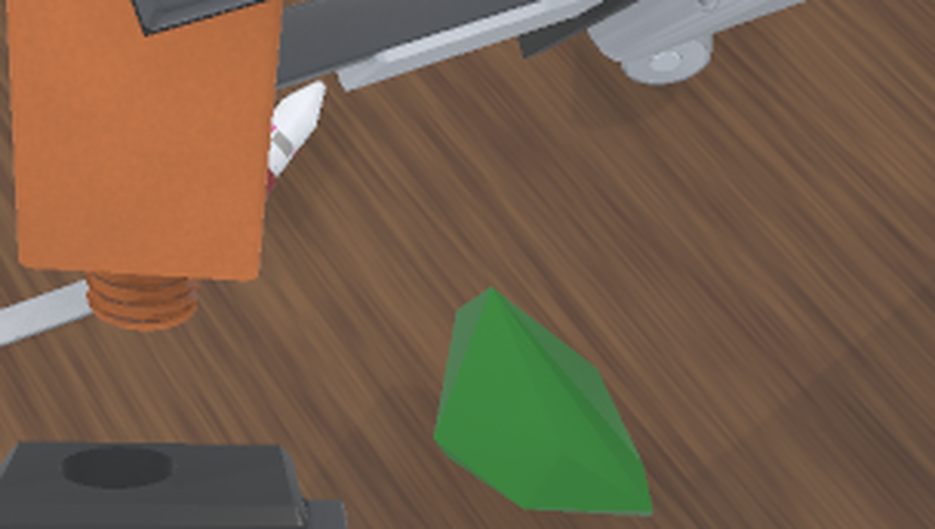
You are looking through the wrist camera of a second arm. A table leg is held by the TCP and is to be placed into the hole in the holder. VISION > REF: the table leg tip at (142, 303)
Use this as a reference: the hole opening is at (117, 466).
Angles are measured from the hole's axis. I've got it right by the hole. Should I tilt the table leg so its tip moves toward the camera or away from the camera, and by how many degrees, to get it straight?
Tip toward the camera, 19°
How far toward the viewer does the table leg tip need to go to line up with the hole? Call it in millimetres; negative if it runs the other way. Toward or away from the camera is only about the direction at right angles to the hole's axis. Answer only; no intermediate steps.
2.0
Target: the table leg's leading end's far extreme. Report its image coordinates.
(142, 278)
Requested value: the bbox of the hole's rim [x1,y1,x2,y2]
[58, 446, 175, 488]
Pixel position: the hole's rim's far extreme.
(118, 446)
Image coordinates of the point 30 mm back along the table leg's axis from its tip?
(147, 91)
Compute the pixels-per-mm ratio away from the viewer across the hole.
2.4
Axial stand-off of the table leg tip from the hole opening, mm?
23.9 mm
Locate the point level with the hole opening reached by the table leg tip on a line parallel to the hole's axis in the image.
(142, 461)
